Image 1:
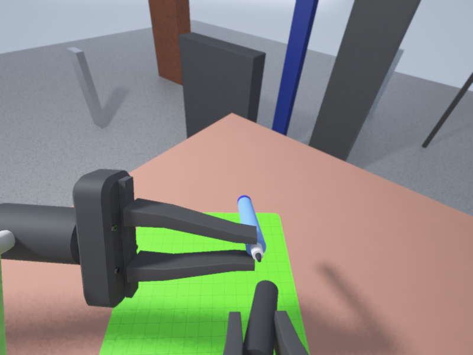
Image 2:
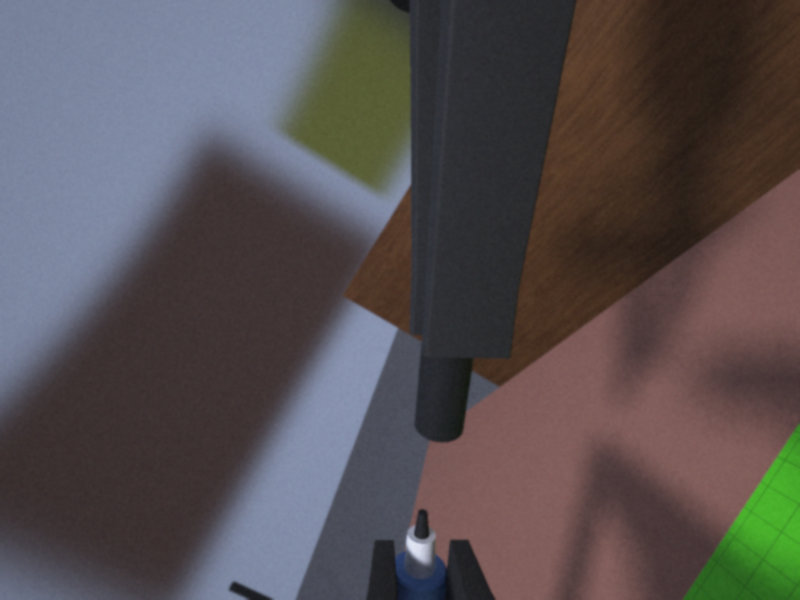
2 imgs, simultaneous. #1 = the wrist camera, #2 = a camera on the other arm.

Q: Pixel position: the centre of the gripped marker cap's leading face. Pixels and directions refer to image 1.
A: (266, 289)
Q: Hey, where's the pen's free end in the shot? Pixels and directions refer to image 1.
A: (259, 260)
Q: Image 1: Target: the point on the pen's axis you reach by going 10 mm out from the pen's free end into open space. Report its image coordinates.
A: (261, 269)
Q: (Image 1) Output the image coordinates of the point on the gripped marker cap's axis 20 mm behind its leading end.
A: (263, 314)
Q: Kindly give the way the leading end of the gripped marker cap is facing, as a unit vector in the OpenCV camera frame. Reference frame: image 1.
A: [0.22, -0.21, 0.95]
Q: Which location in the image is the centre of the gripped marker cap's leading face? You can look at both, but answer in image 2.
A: (438, 426)
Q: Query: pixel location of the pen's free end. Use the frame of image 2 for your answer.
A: (422, 511)
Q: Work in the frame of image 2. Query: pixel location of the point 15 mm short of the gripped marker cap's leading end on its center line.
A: (443, 381)
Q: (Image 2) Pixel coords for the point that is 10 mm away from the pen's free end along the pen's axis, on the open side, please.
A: (424, 479)
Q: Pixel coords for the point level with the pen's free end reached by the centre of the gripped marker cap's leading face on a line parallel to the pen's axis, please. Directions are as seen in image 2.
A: (433, 509)
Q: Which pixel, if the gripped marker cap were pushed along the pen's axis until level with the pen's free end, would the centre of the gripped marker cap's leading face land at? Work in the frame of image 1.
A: (260, 264)
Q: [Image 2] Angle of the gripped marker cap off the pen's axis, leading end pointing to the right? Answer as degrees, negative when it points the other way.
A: -2
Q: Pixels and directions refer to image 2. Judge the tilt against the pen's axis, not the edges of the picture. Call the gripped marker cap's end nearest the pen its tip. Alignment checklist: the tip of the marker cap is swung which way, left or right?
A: left
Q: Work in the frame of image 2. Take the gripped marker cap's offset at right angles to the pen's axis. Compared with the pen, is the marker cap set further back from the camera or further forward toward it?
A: Further back
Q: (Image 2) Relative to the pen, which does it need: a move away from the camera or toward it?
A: toward
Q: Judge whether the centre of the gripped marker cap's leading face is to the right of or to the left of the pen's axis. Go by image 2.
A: right
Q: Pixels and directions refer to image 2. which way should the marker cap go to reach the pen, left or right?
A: left
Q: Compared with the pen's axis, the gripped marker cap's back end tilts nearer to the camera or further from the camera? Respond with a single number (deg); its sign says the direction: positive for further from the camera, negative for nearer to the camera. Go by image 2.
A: -16
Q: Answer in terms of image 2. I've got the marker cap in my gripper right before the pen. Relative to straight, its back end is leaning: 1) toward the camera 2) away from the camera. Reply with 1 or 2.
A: 1
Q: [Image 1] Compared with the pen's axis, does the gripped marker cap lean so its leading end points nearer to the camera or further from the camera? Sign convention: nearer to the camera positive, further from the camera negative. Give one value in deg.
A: -5
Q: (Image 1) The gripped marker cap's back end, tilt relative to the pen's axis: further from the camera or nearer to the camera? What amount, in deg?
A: 5° nearer
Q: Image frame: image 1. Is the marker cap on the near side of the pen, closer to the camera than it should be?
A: No
